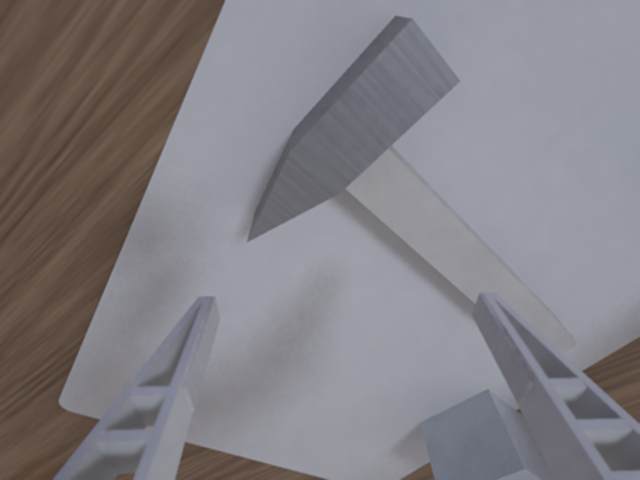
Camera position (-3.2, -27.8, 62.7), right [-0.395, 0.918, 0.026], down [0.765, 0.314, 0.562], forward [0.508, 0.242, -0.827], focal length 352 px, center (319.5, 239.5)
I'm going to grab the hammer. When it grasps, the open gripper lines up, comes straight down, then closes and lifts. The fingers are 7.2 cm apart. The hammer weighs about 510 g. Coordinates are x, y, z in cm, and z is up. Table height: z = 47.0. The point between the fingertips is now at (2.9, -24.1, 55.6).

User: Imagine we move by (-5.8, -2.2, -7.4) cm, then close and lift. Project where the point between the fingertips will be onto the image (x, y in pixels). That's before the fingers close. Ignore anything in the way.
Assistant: (344, 29)

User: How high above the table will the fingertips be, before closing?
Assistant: 1.3 cm

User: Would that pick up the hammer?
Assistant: No.
